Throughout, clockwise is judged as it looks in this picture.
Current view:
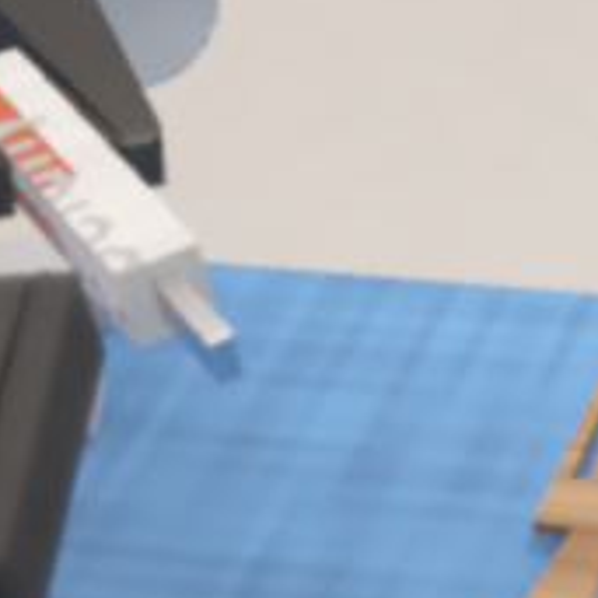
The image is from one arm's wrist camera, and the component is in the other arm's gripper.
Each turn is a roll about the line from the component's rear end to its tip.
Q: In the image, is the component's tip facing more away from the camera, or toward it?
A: Toward

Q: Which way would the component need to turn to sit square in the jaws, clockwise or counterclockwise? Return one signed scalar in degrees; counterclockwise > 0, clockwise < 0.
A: -12
